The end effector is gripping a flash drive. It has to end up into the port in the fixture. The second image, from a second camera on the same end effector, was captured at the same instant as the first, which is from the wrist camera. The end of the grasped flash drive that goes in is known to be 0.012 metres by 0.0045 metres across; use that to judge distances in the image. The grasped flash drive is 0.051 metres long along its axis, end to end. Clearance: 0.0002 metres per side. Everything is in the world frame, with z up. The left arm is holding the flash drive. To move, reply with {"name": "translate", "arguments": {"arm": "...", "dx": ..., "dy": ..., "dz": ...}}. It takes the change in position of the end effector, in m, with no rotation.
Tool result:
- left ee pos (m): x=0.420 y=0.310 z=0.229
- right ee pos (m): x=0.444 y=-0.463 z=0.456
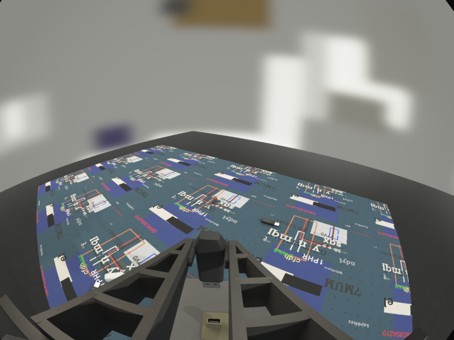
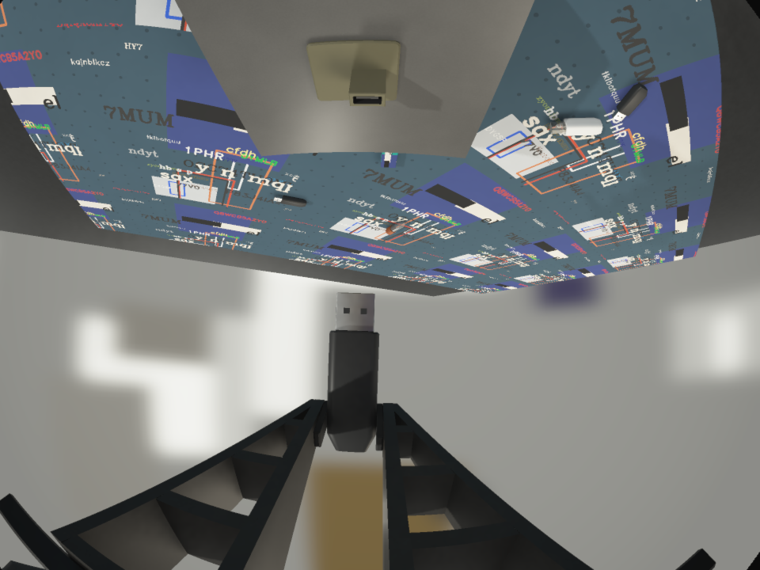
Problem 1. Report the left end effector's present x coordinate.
0.420
